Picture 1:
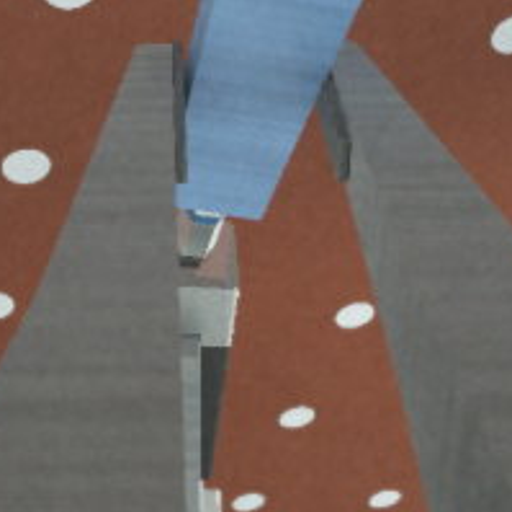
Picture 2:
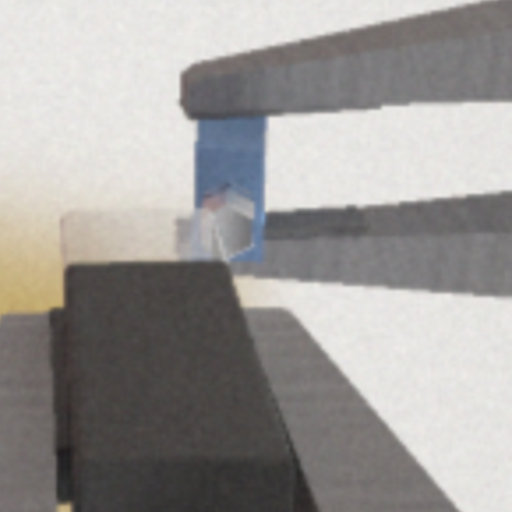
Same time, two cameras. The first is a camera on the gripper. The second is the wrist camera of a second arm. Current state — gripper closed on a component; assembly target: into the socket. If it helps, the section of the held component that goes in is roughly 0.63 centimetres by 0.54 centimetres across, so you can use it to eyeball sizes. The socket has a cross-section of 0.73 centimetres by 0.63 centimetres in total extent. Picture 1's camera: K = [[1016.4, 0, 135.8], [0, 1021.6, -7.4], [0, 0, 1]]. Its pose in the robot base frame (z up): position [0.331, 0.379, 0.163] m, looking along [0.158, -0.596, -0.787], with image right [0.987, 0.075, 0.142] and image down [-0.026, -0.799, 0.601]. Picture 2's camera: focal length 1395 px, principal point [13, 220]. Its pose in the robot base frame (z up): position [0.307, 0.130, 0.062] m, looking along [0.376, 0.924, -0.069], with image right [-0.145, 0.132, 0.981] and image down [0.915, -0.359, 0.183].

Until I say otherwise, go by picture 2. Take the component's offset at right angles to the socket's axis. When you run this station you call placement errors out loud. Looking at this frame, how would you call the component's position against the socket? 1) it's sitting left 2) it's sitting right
2
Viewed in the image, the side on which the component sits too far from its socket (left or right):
Right
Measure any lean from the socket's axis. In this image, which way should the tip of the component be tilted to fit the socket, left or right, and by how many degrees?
Right, 6.7 degrees
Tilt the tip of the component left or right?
Right
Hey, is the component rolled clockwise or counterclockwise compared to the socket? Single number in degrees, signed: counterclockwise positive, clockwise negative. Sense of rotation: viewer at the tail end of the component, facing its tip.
0.0
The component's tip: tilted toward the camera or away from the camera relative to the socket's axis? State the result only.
toward
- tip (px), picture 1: [192, 241]
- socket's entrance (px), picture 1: [185, 251]
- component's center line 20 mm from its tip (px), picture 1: [226, 143]
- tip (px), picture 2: [226, 231]
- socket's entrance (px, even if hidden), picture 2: [136, 283]
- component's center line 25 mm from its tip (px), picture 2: [230, 177]
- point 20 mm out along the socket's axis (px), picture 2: [122, 207]
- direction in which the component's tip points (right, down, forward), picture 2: [-0.16, 0.26, -0.95]
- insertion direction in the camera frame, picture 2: [-0.01, 0.38, -0.93]
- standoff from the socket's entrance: 11.9 mm
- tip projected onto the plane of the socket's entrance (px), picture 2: [243, 279]
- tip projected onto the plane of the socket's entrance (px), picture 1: [185, 303]
